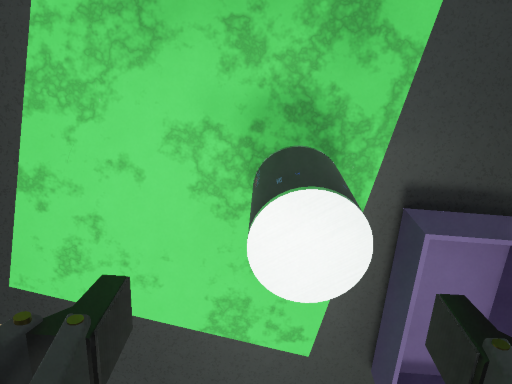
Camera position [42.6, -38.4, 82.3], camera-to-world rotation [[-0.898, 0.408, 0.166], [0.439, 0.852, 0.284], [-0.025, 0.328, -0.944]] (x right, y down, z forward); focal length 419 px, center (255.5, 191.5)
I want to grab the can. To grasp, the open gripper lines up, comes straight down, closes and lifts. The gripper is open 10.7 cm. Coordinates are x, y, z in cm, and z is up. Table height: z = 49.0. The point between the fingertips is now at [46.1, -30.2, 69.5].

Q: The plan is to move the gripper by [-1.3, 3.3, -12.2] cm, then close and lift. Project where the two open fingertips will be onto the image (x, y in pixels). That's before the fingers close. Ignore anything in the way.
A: [232, 226] and [396, 236]

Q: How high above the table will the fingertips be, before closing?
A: 8.2 cm

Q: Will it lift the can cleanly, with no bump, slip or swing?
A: Yes.

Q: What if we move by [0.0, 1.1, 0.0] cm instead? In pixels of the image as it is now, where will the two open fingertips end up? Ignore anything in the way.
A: [147, 326] and [440, 343]
